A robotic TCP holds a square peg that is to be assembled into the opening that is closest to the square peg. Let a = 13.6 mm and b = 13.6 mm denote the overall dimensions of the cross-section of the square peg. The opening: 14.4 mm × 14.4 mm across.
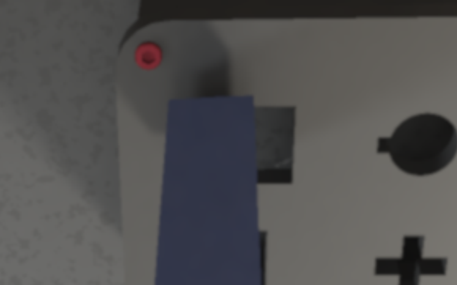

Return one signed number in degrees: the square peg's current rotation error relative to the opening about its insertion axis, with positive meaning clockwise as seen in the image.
-2.7

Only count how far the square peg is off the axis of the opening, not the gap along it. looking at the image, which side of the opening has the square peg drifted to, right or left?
left

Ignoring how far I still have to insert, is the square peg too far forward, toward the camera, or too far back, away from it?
It's too far forward.

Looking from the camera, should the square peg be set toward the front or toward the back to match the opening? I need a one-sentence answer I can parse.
It should be set toward the back.

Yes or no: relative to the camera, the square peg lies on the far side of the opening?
No
